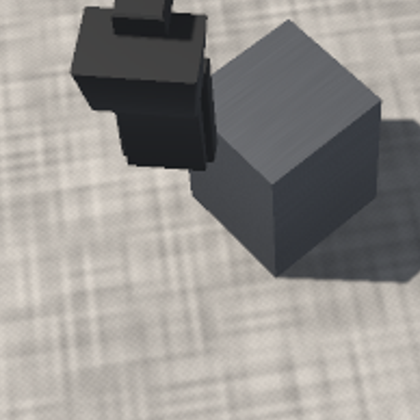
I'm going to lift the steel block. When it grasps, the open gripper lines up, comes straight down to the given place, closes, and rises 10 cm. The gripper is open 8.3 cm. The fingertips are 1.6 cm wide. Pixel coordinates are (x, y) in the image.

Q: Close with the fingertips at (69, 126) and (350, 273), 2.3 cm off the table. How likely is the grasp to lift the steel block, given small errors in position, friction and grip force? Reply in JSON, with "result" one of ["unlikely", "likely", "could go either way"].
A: {"result": "could go either way"}
